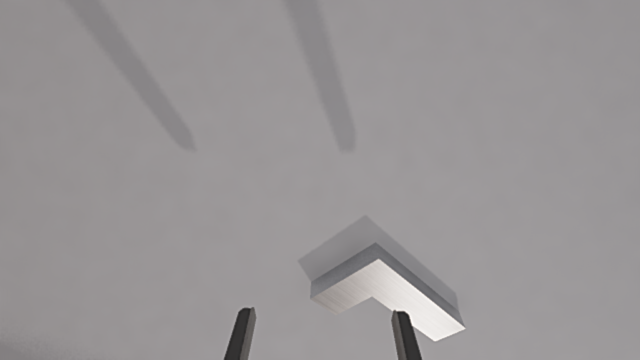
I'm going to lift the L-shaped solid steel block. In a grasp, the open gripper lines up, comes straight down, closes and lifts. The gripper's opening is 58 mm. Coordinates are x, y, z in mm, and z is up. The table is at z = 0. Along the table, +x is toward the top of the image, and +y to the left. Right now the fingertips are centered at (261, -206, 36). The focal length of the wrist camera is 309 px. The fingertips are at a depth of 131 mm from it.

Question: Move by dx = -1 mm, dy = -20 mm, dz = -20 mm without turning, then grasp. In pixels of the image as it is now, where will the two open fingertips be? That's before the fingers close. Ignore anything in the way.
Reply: (305, 275) and (427, 277)

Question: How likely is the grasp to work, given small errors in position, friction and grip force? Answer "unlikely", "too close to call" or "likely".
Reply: unlikely
